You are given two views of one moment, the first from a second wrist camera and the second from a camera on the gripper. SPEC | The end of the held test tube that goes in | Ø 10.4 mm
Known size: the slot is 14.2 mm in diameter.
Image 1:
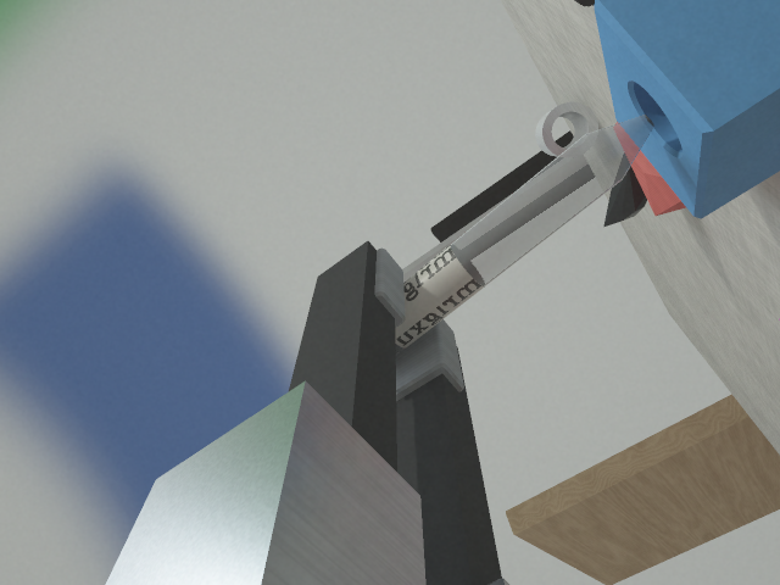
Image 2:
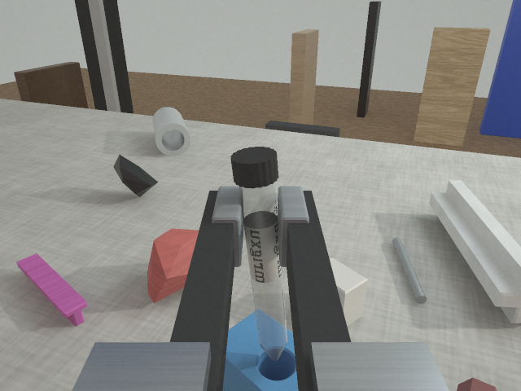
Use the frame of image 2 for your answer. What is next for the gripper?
Tilt the held test tube's rear end 5° right, pivoting on its leading end. Shift the held test tube 2 mm closer to the camera. Then guide it straight in.
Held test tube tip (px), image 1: (649, 120)
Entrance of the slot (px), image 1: (654, 119)
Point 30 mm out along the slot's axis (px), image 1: (503, 221)
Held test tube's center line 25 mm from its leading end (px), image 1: (531, 214)
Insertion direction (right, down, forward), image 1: [0.80, -0.54, -0.27]
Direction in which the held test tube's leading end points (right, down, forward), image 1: [0.74, -0.61, -0.30]
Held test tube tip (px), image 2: (275, 357)
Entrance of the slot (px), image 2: (276, 362)
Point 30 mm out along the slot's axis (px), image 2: (277, 299)
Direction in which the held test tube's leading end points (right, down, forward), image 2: [0.09, 0.88, 0.46]
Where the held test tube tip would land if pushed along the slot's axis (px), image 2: (275, 358)
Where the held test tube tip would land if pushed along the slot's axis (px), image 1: (650, 119)
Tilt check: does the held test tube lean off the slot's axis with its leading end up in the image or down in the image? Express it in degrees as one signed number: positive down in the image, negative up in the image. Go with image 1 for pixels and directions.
-5
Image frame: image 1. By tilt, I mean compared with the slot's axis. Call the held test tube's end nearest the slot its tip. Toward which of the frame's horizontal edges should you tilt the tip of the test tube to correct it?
Toward the bottom edge
